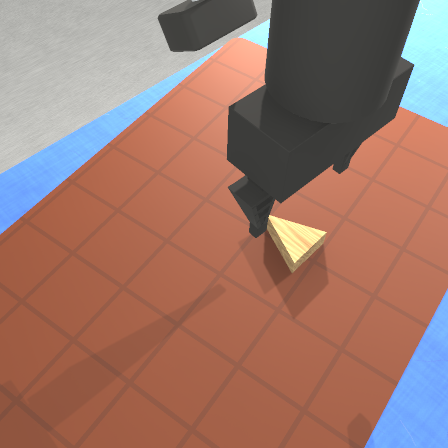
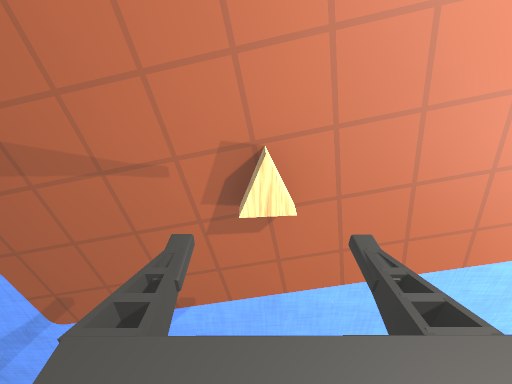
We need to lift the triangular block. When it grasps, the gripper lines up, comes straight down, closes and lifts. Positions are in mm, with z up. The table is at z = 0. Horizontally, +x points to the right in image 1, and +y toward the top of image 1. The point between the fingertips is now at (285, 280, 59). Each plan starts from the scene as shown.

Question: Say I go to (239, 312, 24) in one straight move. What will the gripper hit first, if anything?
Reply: Nothing

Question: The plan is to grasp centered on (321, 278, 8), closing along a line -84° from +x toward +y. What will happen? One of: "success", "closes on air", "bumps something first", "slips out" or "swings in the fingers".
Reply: closes on air

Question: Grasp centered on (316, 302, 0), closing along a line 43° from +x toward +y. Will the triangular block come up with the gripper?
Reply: No

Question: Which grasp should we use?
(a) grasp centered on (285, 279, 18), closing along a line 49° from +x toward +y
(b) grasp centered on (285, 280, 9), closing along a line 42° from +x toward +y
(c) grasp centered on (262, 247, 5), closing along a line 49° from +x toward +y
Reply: (b)

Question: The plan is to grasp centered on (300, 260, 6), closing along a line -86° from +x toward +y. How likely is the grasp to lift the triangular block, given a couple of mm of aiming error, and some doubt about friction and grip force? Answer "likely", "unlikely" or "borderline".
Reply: borderline

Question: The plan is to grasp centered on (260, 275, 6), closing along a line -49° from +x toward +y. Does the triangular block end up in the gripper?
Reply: No.

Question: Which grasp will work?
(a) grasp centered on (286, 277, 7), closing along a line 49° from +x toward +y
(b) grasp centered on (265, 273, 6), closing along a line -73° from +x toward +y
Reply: (a)
